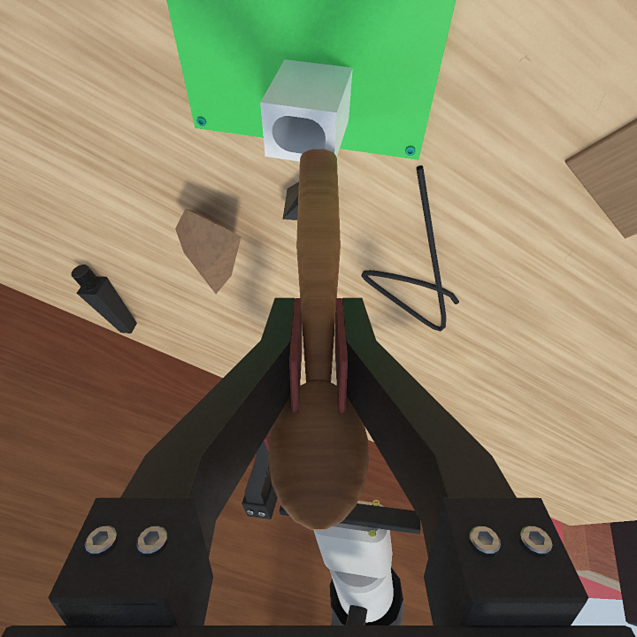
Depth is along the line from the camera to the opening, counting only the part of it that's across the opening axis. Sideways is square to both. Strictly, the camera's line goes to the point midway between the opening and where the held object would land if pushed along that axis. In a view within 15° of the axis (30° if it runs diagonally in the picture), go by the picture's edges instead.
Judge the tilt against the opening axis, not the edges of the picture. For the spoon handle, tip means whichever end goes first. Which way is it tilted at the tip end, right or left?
left

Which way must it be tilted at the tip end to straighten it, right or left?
right

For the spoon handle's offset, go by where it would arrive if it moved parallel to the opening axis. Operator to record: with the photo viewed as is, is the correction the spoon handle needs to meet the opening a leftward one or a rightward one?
Leftward

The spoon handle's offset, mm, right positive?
11.3 mm

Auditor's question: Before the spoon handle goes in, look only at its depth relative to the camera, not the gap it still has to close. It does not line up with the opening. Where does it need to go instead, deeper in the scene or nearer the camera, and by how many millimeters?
Nearer the camera, 3.7 mm

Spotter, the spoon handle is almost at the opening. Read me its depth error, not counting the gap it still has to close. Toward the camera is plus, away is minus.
-3.7 mm

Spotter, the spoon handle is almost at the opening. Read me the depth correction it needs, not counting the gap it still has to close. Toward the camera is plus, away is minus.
+3.7 mm
